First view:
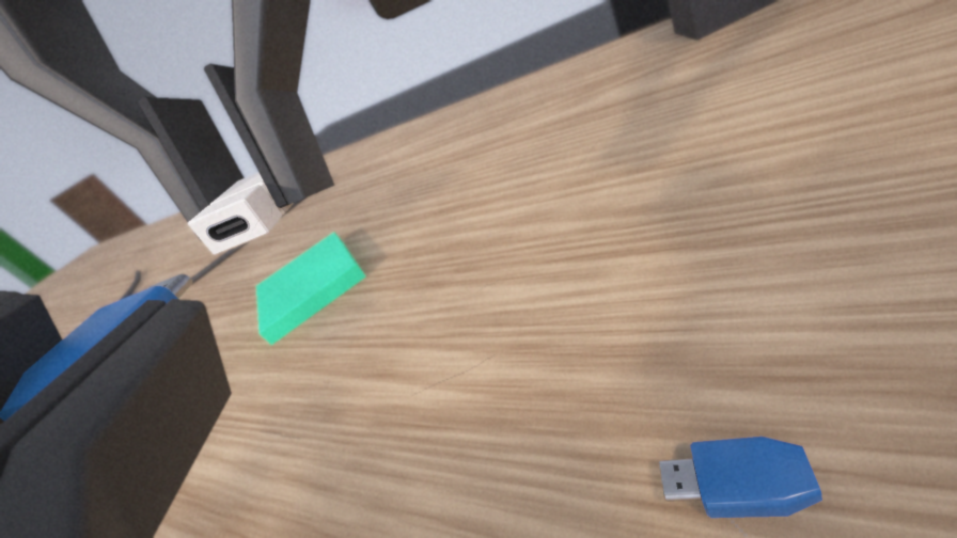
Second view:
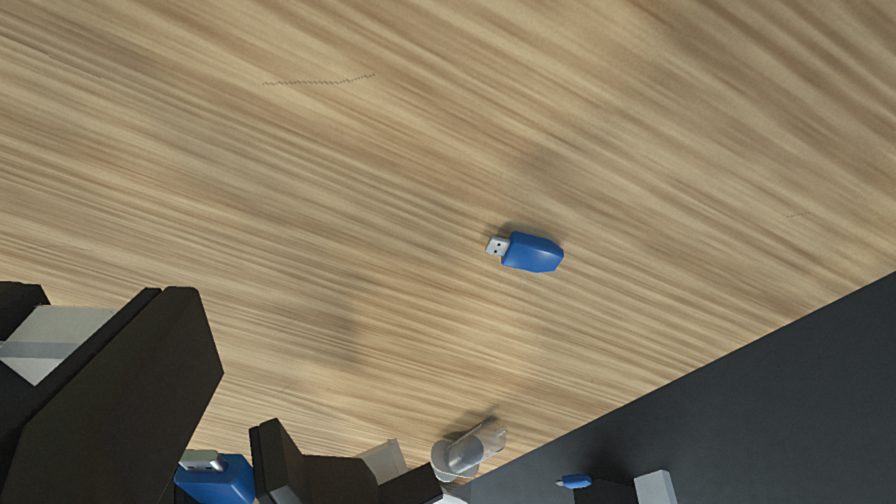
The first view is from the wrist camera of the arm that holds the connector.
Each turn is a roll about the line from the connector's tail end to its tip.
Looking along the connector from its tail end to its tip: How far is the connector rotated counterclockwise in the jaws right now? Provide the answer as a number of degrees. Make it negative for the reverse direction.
25.4
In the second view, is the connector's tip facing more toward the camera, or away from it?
toward
